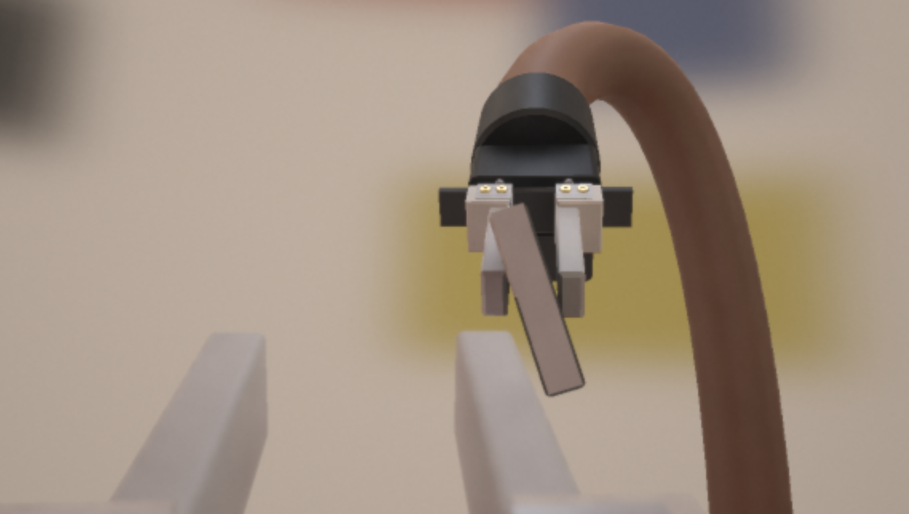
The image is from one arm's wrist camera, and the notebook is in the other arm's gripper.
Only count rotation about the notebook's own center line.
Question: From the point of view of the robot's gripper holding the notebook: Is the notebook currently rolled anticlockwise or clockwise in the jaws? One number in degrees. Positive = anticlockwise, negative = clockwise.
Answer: -18
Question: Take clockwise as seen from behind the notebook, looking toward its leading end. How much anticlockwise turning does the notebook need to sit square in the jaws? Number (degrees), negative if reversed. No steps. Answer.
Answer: 18
